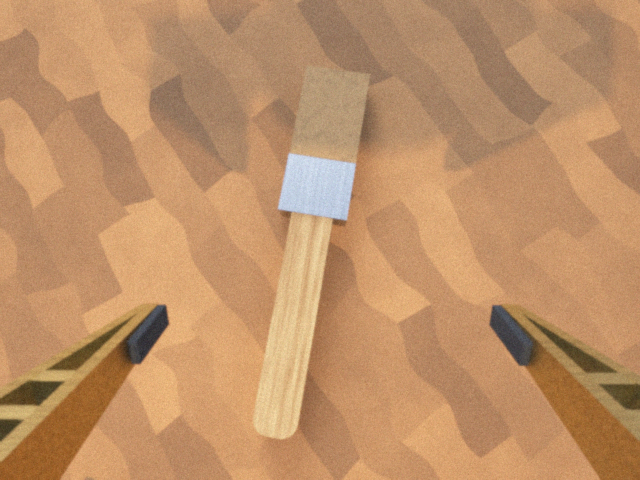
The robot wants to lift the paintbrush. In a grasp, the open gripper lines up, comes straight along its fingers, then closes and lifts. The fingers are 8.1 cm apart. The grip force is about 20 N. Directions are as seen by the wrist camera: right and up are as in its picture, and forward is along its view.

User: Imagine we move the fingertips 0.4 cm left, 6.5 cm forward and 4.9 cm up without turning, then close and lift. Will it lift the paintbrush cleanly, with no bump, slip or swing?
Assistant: No

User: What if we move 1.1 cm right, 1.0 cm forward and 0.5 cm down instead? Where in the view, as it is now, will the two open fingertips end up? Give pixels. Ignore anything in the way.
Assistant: (221, 324) and (514, 325)

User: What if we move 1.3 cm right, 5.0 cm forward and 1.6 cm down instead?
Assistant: (252, 330) and (464, 330)
